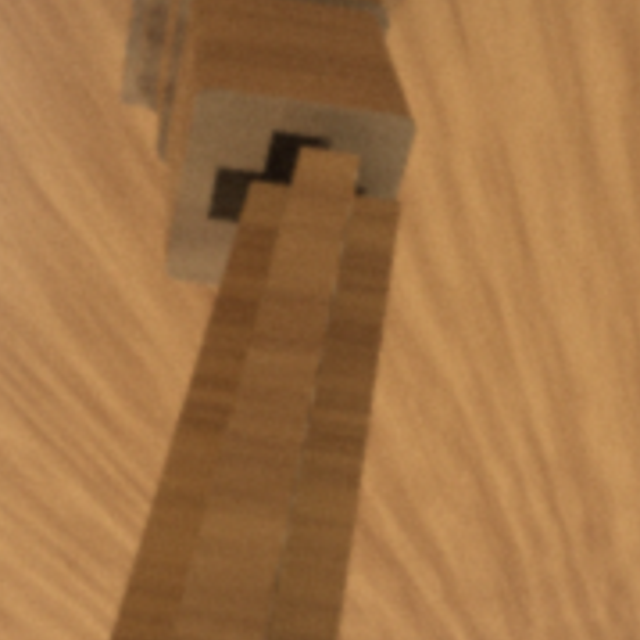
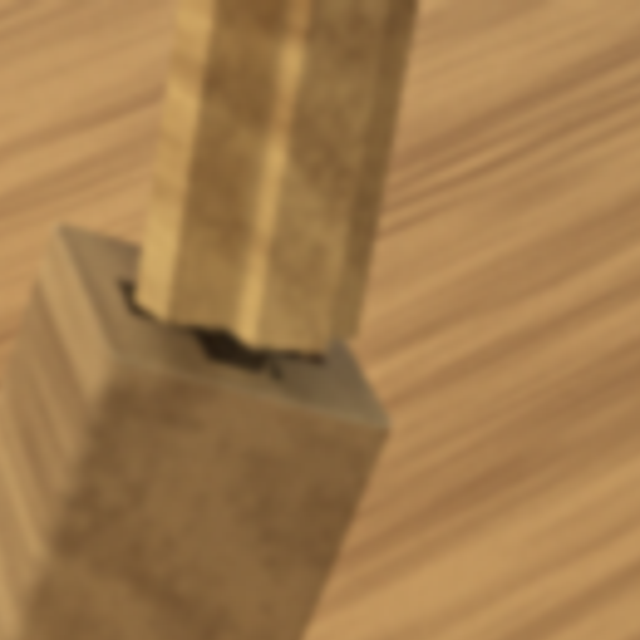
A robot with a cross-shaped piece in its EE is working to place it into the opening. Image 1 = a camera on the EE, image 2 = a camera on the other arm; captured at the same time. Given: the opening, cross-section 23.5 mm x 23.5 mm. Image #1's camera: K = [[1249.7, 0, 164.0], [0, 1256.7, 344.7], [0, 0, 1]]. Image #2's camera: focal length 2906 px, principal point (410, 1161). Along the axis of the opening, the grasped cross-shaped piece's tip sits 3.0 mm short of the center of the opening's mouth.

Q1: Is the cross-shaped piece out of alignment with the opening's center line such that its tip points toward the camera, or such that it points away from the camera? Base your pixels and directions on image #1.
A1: Toward

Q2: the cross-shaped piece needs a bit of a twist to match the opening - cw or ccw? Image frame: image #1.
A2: cw

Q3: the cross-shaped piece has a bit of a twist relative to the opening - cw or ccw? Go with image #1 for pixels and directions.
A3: ccw
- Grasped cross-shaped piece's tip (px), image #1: (323, 214)
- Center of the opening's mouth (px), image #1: (286, 203)
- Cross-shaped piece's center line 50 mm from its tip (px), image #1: (272, 442)
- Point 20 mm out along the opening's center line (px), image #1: (296, 271)
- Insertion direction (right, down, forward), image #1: [0.01, -0.57, 0.82]
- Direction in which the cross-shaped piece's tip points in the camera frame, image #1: [0.22, -0.64, 0.74]
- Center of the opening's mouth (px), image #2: (222, 322)
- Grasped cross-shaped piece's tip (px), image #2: (246, 320)
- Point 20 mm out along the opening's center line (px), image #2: (285, 151)
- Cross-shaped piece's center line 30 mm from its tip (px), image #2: (295, 30)
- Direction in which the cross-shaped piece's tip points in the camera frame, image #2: [-0.19, 0.87, 0.45]
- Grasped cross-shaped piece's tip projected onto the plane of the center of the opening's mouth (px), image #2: (237, 346)
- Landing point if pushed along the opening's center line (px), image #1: (321, 205)

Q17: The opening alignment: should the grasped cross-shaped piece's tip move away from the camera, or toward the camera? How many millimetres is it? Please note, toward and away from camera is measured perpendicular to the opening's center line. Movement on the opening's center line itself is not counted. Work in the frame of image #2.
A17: Away, 5.0 mm
